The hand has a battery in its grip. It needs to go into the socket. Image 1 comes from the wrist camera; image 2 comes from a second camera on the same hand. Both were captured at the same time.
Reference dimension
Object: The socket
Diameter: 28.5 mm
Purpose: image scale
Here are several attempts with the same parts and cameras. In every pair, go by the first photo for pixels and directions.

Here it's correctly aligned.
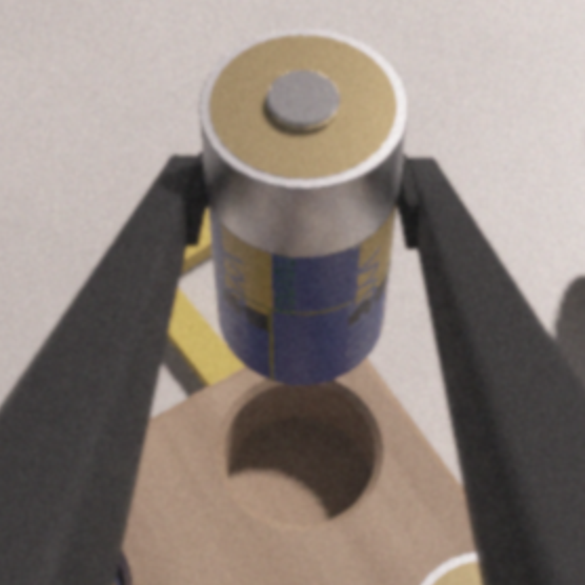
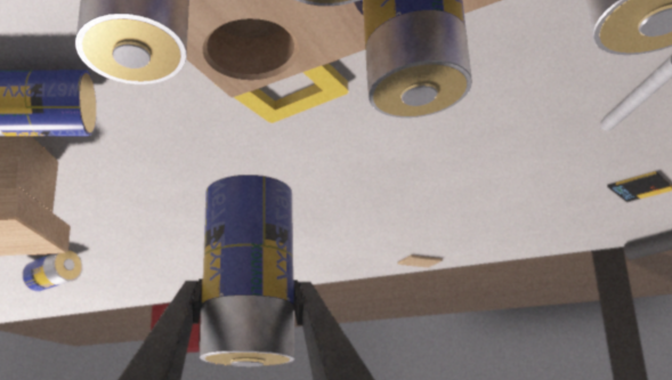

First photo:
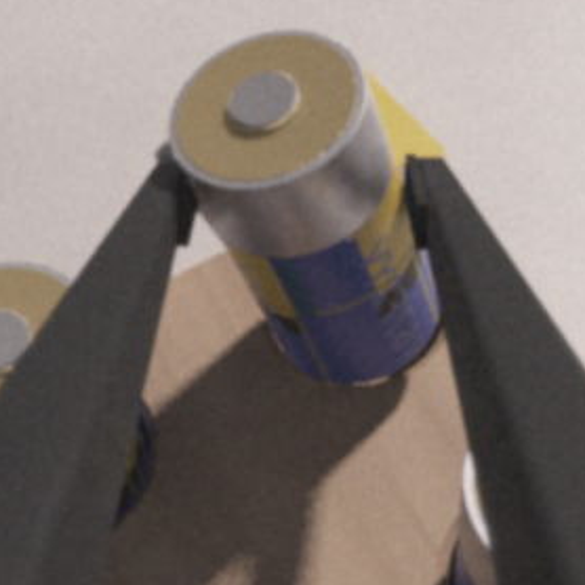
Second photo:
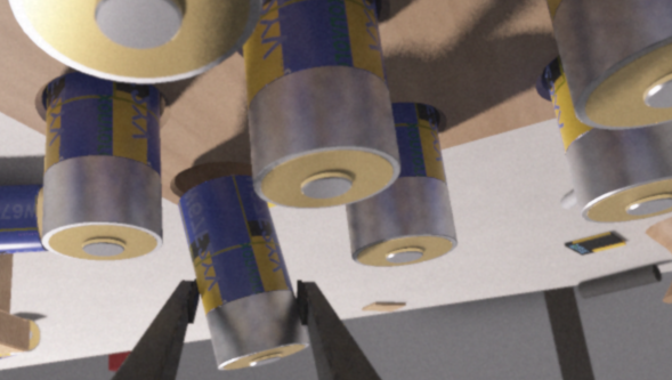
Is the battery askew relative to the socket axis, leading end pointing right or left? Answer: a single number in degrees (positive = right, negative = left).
11

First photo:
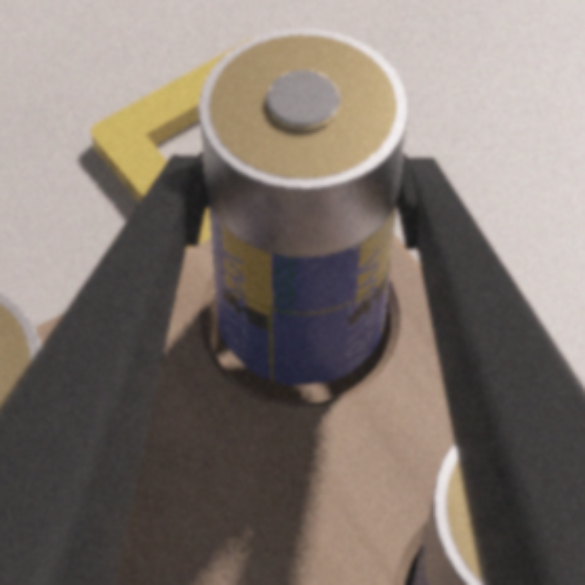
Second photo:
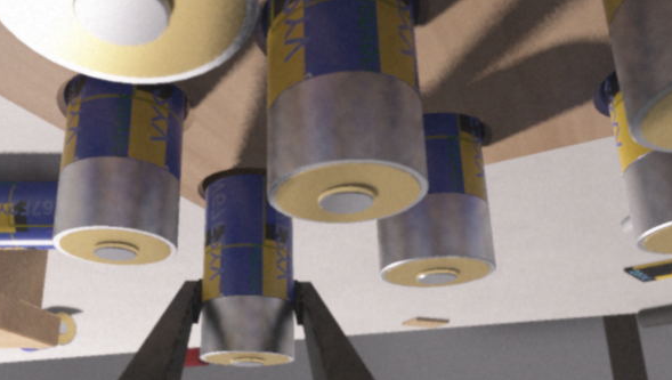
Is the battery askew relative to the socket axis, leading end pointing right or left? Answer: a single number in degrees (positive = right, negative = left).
0

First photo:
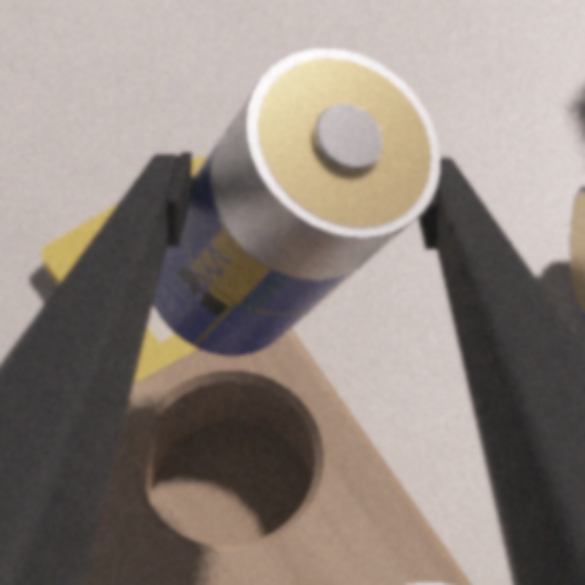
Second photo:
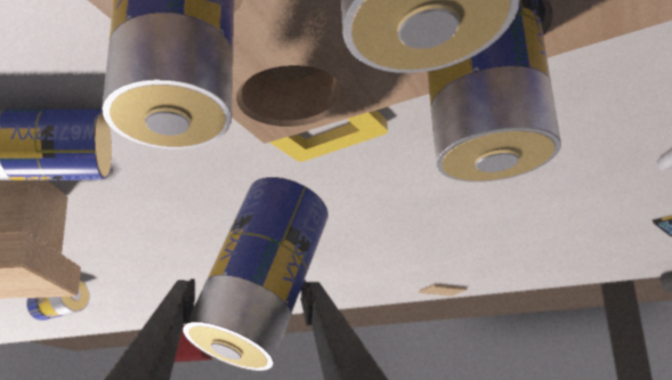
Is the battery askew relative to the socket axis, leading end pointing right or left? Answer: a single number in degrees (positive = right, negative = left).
-19
